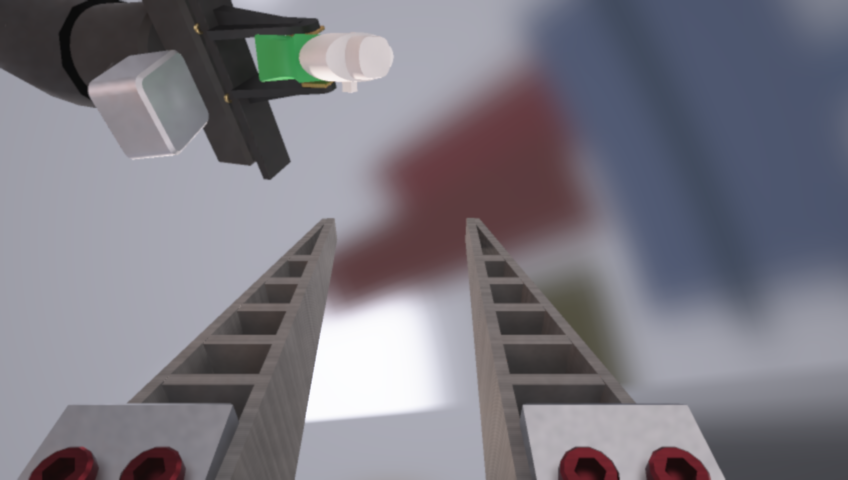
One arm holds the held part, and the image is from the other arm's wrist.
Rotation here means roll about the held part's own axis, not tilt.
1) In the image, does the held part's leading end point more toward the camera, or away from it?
Toward
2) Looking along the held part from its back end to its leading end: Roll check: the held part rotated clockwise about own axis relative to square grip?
No
